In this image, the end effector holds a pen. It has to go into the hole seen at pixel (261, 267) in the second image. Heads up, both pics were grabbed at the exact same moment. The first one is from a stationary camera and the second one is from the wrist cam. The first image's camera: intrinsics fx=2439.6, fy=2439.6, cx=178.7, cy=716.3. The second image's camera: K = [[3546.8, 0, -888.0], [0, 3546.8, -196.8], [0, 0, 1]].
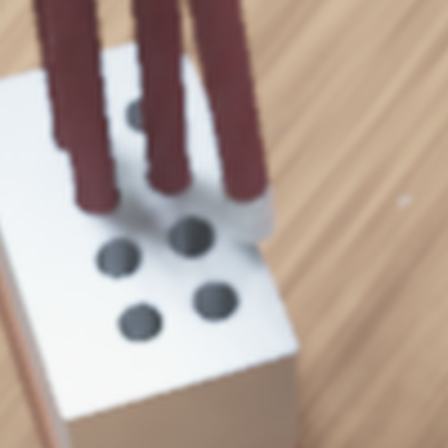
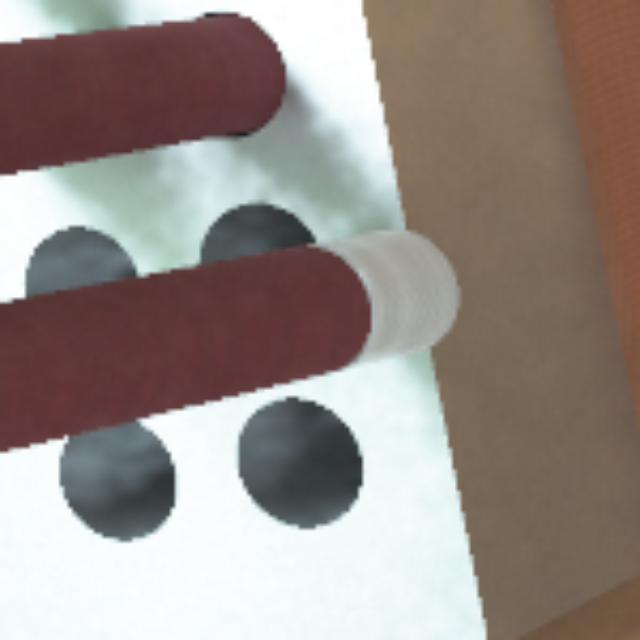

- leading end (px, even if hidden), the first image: [253, 226]
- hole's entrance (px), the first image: [192, 237]
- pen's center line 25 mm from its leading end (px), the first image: [238, 141]
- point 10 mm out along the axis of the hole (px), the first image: [189, 204]
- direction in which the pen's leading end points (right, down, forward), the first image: [0.12, 0.36, 0.93]
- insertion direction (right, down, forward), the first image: [0.04, 0.36, 0.93]
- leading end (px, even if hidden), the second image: [405, 289]
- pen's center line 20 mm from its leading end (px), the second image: [258, 321]
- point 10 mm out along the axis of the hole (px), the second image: [200, 283]
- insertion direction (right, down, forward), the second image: [0.65, 0.00, 0.76]
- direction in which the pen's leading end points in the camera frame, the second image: [0.71, 0.00, 0.71]
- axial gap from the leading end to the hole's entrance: 1.9 mm
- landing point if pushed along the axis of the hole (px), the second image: [416, 286]
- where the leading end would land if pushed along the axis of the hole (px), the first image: [253, 232]
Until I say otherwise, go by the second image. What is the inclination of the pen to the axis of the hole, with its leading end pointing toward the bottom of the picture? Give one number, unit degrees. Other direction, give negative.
1.8
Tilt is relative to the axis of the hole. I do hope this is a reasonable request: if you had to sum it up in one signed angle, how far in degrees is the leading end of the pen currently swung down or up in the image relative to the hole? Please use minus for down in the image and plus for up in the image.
-1.8°
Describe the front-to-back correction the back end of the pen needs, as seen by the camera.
Leaning toward the camera
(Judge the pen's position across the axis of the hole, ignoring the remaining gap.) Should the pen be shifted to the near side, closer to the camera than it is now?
No
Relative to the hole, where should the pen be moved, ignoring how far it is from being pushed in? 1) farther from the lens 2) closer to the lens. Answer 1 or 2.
1
